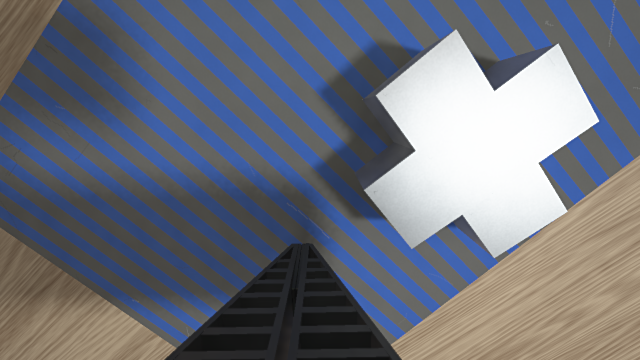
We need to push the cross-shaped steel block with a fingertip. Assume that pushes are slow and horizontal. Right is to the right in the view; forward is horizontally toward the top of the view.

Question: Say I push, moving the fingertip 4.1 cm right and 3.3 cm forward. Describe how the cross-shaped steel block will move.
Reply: It slides along with almost no turn.
